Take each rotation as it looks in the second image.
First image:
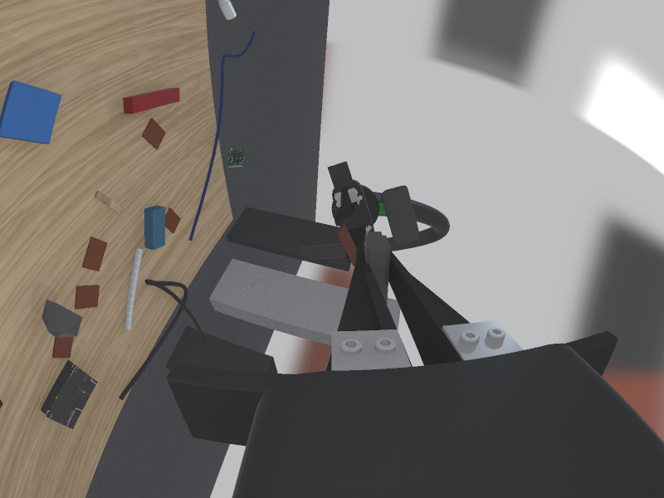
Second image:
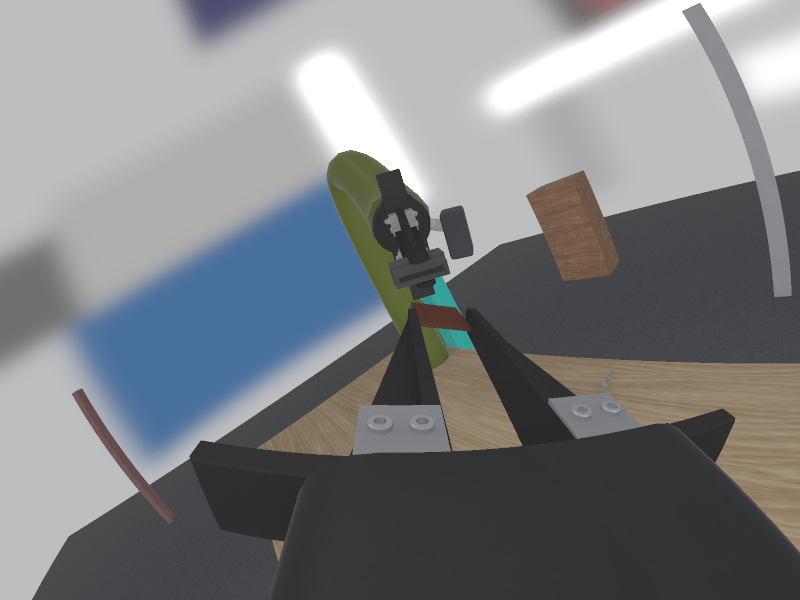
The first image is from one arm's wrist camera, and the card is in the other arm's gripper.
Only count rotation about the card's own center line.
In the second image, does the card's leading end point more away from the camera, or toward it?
away

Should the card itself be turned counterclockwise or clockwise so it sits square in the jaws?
counterclockwise

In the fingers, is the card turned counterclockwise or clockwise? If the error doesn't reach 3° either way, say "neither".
clockwise
